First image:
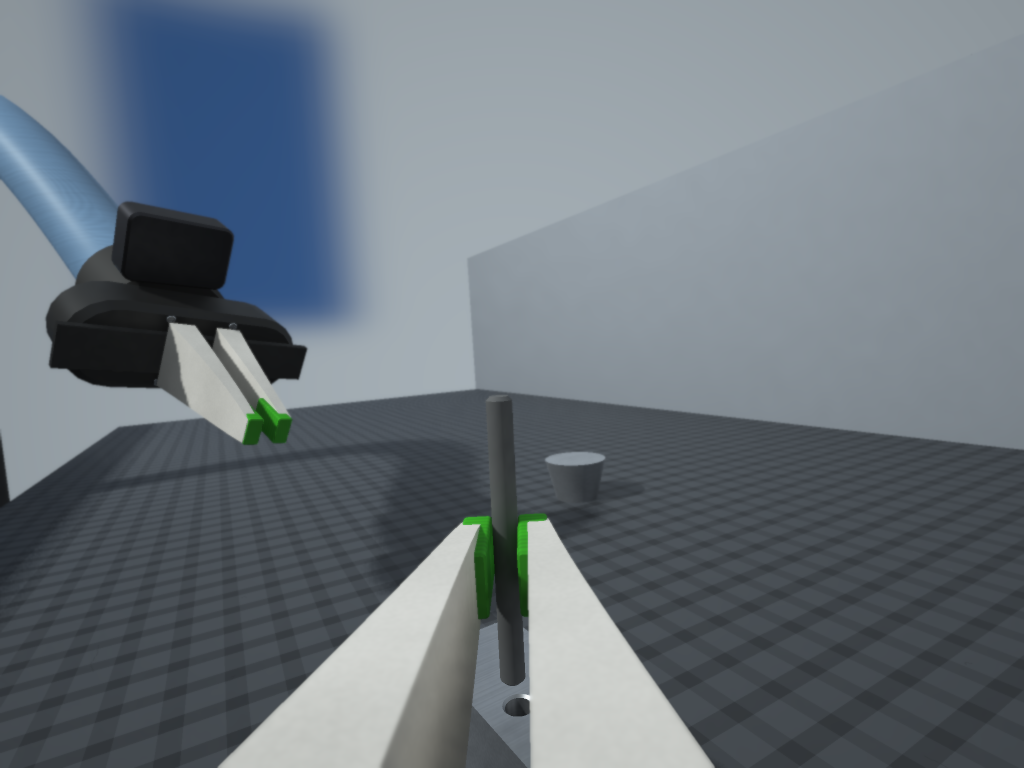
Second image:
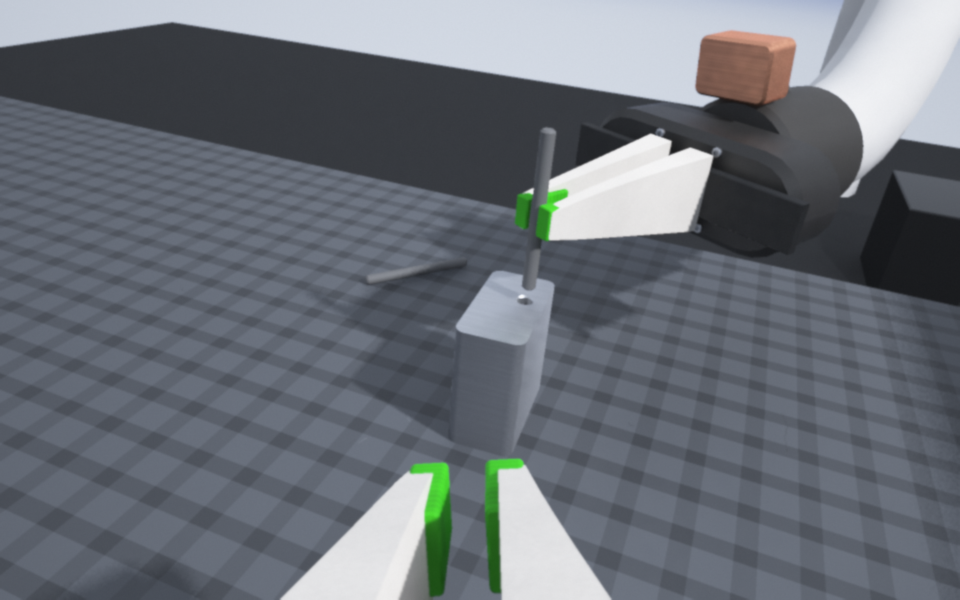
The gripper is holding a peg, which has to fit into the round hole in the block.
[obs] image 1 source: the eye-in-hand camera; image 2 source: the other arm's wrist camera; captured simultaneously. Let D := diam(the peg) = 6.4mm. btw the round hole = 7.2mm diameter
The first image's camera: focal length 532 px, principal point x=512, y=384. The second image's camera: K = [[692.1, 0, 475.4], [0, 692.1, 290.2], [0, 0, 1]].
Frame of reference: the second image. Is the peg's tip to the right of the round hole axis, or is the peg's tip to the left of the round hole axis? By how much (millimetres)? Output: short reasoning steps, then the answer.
Lower end at x=528, y=288, round hole at x=524, y=300
Gap along the axis ≈ 6.7 mm
Pushed straight in, it lands at x=526, y=301
Its miss has a component of 1.9 px right
Scale that way ≈ 2.2 px/mm
Offset = 1.9 / 2.2 = 0.9 mm
Answer: 0.9 mm right

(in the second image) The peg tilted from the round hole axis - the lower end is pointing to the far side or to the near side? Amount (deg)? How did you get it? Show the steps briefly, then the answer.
If it were straight, the peg would be seen about 62° from end-on
It's seen about 63° from end-on
Its rear end leans 63 - 62 = 1° to the far side, so its lower end points to the near side
Answer: 1 deg to the near side
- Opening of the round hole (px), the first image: x=518, y=704
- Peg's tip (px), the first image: x=512, y=680
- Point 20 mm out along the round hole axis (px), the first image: x=514, y=629
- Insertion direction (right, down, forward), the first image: [0.06, 1.00, 0.08]
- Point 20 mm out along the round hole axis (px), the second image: x=529, y=261
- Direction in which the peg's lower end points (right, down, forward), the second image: [-0.08, 0.88, 0.47]
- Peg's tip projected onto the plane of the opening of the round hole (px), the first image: x=514, y=705
